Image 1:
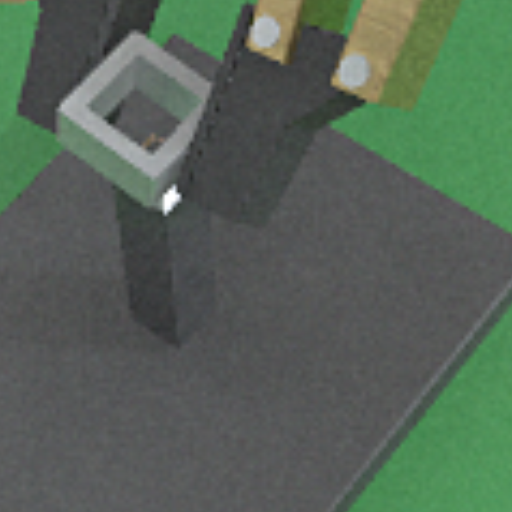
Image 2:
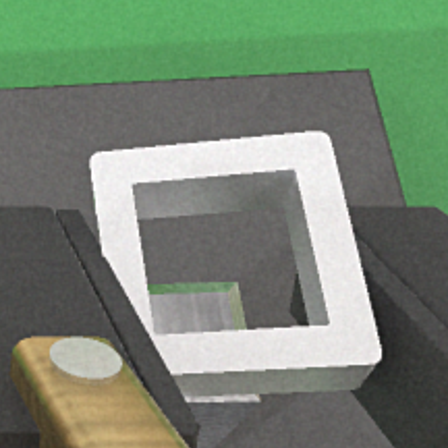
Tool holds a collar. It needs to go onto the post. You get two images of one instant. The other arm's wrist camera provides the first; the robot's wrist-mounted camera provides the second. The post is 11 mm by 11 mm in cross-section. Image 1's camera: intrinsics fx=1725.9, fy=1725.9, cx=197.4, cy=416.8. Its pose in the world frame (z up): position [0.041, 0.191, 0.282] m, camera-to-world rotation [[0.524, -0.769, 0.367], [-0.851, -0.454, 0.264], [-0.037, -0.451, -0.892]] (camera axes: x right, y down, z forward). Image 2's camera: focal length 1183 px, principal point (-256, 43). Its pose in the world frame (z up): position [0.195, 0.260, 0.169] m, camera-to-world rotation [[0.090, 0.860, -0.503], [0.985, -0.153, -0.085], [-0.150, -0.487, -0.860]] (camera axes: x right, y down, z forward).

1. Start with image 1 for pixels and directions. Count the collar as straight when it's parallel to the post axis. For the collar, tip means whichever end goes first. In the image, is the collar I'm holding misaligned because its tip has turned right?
No

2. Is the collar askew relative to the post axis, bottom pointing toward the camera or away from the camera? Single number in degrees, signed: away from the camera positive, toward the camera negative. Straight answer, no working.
5

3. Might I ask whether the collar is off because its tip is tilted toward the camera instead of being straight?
No

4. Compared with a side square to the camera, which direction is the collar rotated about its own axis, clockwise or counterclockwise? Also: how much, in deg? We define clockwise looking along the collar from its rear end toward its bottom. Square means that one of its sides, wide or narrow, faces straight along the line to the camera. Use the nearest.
34 degrees clockwise

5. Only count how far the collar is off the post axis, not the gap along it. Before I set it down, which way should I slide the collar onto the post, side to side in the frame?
Right

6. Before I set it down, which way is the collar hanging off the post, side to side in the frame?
Left

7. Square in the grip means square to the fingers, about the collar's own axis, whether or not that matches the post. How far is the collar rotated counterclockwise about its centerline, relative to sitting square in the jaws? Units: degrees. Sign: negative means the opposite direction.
-1
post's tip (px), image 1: (159, 167)
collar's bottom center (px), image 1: (141, 136)
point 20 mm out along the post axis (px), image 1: (151, 88)
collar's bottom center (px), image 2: (219, 283)
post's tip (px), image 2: (188, 337)
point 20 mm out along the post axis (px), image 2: (234, 265)
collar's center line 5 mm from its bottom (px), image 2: (223, 266)
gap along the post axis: 9.4 mm
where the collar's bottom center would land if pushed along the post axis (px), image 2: (199, 315)
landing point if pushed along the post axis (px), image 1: (145, 171)

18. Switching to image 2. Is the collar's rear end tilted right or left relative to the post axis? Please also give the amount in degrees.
8 degrees left
